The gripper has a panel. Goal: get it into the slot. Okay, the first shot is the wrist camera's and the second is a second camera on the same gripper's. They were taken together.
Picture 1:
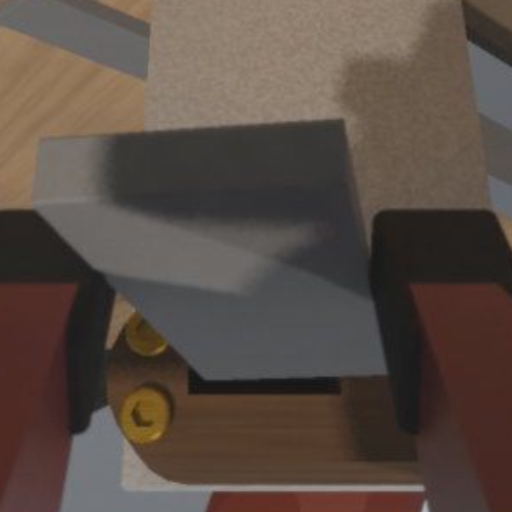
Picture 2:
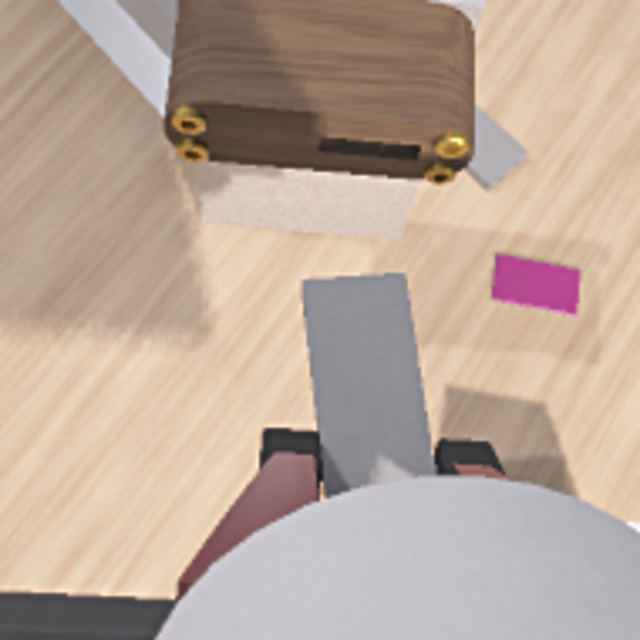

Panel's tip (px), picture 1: (295, 356)
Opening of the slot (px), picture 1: (264, 372)
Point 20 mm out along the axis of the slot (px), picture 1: (267, 337)
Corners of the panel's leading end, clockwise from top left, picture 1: (206, 338), (384, 331), (388, 375), (206, 380)
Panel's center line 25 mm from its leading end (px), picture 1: (260, 292)
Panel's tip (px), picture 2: (353, 280)
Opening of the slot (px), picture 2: (369, 149)
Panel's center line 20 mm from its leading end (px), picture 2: (366, 385)
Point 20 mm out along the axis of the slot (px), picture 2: (366, 240)
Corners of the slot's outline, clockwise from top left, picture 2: (320, 136), (422, 146), (417, 161), (318, 151)
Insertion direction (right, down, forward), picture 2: [0.04, -0.95, 0.31]
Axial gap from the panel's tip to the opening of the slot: 30 mm
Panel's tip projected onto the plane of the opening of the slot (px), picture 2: (358, 136)
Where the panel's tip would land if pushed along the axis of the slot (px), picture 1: (285, 406)

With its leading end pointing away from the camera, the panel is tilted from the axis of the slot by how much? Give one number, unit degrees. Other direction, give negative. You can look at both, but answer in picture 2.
-1

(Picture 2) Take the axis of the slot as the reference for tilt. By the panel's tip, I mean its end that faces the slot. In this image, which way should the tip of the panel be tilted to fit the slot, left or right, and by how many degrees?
Right, 9 degrees

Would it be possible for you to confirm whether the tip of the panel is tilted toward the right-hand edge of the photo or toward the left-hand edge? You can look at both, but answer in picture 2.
It is tilted toward the left-hand edge.

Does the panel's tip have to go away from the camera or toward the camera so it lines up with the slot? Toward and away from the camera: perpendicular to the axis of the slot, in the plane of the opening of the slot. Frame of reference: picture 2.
Away

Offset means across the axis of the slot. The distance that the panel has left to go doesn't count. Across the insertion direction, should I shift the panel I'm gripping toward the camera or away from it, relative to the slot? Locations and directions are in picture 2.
I should shift it away from the camera.
